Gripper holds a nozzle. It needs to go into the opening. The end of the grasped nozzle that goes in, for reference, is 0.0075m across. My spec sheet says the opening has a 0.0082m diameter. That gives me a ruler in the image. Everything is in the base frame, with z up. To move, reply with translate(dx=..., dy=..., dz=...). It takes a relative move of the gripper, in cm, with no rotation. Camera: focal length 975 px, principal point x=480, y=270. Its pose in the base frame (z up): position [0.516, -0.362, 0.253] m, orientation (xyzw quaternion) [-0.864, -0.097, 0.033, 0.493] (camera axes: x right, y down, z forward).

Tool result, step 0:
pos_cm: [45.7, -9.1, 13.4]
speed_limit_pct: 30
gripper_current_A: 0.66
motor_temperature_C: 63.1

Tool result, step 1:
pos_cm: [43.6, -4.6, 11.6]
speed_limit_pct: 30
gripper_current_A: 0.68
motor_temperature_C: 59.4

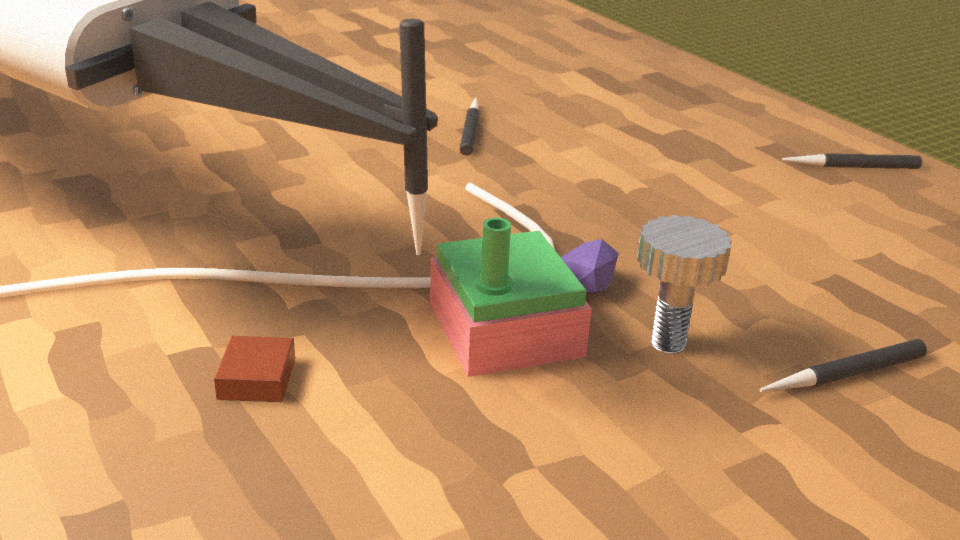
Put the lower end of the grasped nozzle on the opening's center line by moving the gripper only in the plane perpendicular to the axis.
translate(dx=2.4, dy=3.5, dz=0.0)
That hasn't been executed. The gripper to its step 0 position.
translate(dx=2.1, dy=-4.5, dz=1.8)
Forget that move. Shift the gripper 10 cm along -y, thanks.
translate(dx=0.0, dy=-10.0, dz=0.0)
